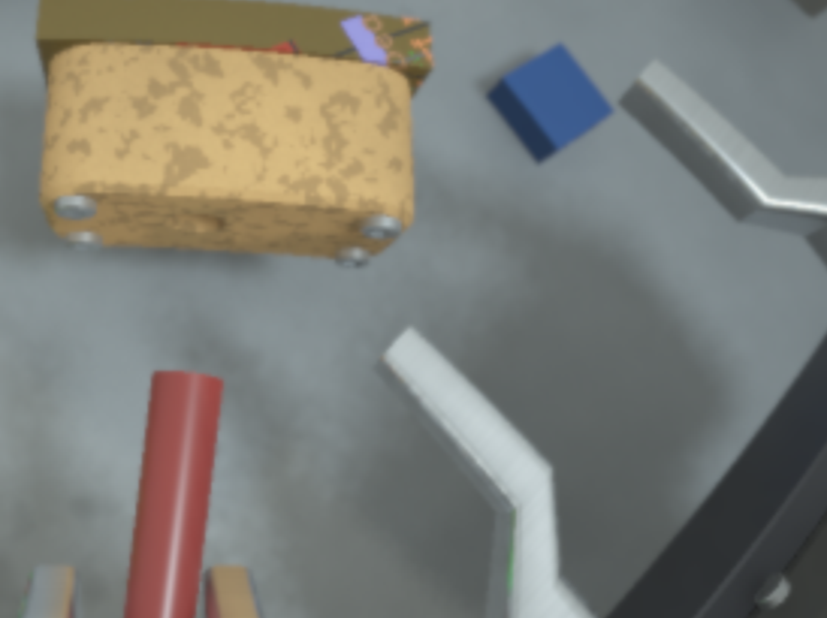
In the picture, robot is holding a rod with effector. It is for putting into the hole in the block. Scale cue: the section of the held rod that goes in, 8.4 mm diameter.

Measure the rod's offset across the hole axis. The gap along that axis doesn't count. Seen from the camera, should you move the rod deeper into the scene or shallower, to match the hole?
Deeper
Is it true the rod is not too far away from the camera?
Yes
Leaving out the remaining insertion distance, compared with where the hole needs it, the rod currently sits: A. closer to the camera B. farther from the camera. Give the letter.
A
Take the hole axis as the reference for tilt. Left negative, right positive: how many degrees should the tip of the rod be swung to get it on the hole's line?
-4°
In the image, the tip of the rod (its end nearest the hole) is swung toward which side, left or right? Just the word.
right
